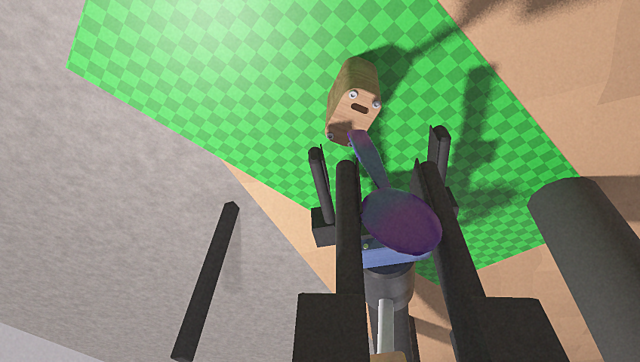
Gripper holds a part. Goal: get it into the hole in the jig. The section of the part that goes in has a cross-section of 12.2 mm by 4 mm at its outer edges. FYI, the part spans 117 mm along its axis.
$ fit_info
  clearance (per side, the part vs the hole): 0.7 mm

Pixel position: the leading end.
[355, 131]
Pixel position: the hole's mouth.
[360, 108]
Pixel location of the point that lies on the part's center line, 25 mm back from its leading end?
[363, 145]
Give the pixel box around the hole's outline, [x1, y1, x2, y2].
[350, 102, 369, 113]
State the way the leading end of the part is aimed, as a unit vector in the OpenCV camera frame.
[-0.08, -0.46, 0.88]
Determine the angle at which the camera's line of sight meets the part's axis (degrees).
21
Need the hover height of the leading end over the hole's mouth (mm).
26.6
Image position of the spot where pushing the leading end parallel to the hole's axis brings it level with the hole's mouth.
[355, 108]
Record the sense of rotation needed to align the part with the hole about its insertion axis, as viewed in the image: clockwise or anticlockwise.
clockwise
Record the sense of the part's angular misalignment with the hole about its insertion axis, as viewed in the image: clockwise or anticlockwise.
anticlockwise
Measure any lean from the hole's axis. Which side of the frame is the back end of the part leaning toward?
Right
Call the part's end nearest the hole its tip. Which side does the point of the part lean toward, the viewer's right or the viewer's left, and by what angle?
The viewer's left, 9°
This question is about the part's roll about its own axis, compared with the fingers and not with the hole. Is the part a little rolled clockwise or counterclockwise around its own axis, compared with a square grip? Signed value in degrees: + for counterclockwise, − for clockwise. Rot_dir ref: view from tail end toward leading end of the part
2
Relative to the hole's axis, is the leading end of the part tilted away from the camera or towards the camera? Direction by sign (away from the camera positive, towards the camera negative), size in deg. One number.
17
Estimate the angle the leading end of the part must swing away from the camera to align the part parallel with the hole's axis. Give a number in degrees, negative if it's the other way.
-17
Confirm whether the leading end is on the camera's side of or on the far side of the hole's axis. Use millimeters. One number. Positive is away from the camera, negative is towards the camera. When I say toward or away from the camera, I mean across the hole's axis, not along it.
-0.5
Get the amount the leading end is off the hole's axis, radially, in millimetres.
3.4
